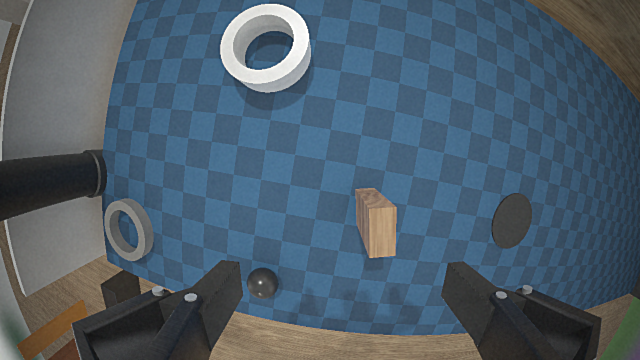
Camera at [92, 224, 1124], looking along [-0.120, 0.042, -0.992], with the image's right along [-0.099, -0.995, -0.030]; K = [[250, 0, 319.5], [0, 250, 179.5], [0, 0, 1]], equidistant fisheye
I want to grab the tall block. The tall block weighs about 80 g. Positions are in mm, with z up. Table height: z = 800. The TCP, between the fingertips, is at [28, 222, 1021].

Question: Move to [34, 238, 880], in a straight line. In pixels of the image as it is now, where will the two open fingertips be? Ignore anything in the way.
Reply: [270, 206] and [369, 208]

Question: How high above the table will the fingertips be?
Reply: 80 mm

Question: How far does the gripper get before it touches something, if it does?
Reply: About 112 mm

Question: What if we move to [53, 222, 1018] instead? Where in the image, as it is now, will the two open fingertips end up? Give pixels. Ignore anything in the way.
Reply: [233, 230] and [445, 233]

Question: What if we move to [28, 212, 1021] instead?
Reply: [258, 279] and [459, 276]
